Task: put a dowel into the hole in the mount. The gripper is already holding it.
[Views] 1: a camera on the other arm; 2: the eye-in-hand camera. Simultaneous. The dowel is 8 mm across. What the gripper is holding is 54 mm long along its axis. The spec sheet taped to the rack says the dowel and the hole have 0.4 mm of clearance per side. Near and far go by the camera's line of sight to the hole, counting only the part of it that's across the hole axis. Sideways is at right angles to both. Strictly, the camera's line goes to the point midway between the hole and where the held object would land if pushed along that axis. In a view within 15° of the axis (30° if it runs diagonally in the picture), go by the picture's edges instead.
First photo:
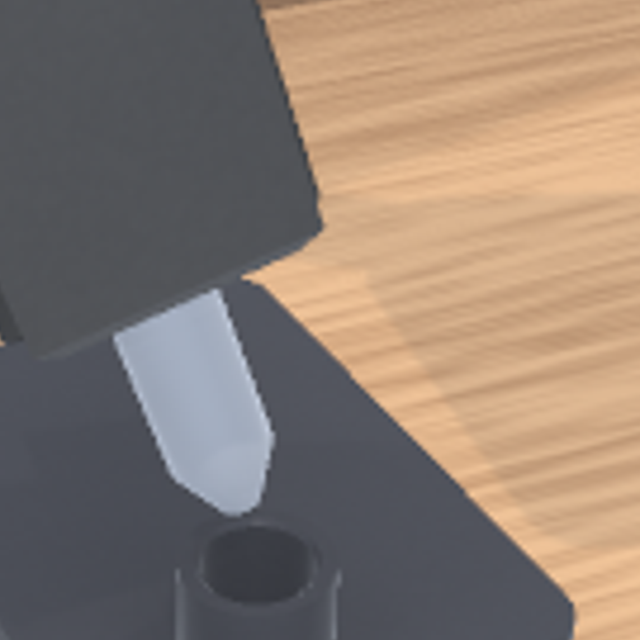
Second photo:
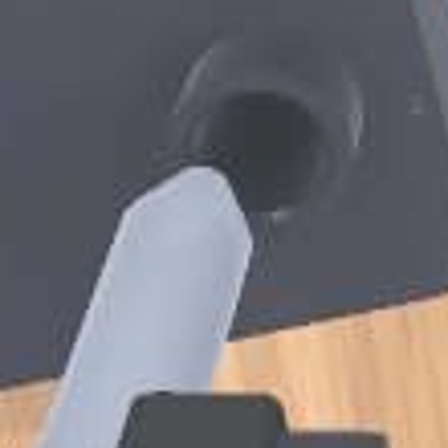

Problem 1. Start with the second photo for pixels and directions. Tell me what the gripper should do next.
Swing the dowel's back end 17 degrees towards the camera, pivoting on its tip. Shift the dowel 2.8 mm right and 1.4 mm towards the camera. Then push it straight in.
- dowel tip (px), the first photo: [240, 500]
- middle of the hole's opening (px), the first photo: [256, 560]
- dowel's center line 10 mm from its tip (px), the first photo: [198, 396]
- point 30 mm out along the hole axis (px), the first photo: [258, 211]
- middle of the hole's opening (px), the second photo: [260, 155]
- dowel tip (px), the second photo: [203, 185]
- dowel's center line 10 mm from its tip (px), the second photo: [166, 298]
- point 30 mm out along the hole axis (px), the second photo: [186, 407]
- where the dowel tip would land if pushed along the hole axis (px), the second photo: [211, 162]
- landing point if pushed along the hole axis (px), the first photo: [240, 534]

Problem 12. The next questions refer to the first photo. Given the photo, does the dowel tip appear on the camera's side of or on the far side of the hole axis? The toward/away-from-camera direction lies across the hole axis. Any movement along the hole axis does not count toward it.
far side
